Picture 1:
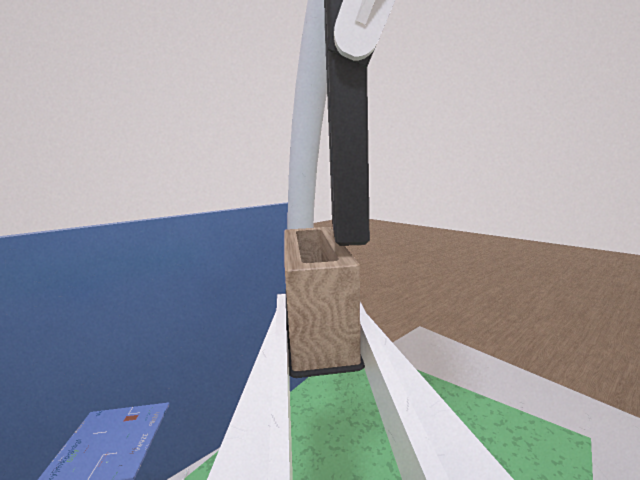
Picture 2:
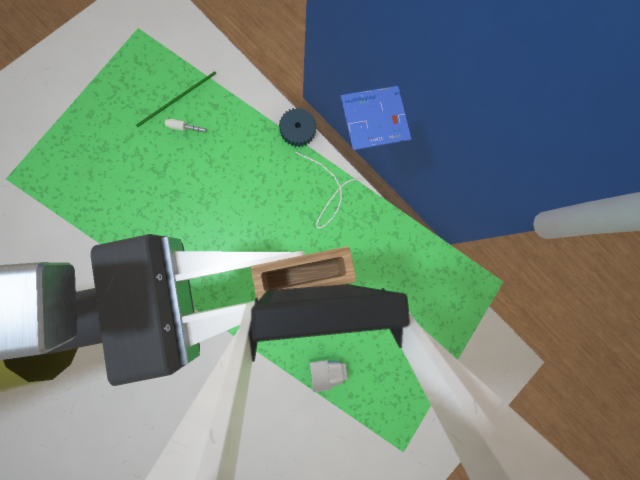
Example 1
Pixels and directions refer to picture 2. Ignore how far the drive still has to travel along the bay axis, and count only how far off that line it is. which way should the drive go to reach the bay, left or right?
left

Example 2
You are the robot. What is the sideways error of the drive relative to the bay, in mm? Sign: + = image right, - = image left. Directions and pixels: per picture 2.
+2.9 mm

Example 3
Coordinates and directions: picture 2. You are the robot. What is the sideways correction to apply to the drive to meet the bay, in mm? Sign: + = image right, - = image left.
-2.9 mm

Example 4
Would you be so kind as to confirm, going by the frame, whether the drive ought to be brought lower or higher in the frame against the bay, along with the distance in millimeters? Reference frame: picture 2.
Higher, 13.9 mm

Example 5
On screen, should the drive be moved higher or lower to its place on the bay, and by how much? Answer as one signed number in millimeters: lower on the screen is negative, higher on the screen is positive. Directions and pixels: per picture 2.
+13.9 mm

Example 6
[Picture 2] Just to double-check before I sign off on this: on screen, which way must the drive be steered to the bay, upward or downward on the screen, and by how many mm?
Upward, 13.9 mm

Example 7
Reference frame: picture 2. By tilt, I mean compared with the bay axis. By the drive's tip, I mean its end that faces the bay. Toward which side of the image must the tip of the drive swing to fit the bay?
Right

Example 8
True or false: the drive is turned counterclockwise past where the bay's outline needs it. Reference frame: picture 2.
False
